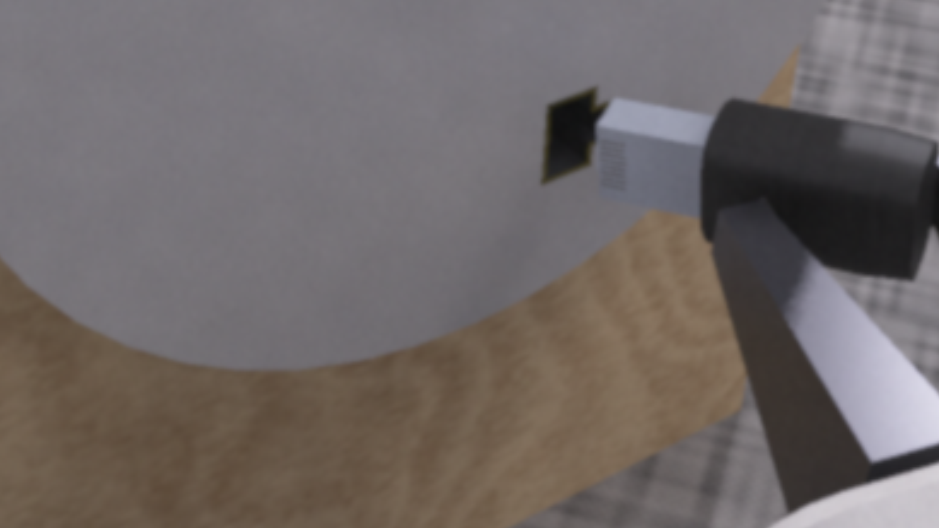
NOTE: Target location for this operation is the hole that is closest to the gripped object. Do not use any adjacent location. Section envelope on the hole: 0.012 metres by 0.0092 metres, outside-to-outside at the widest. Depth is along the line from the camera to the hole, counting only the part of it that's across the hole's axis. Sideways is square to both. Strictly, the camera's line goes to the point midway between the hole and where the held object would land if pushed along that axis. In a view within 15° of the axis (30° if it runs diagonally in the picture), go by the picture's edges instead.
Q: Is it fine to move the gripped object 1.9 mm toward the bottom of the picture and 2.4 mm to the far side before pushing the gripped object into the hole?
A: Not yet. Swing the gripped object's tail end 27.5 degrees toward the bottom of the picture and 17.6 degrees to the near side, pivoting on its leading end. Roll it 2.6 degrees clockwise, as seen from its tail end. Then make that move, and slide it straight in.
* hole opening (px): (569, 135)
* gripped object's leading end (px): (605, 147)
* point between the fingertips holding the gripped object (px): (839, 196)
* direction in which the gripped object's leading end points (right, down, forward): [-0.91, -0.17, 0.38]
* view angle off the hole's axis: 51.9 degrees
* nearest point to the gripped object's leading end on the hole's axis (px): (604, 166)
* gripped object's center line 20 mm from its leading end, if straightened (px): (705, 230)
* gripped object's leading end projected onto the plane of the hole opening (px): (570, 117)
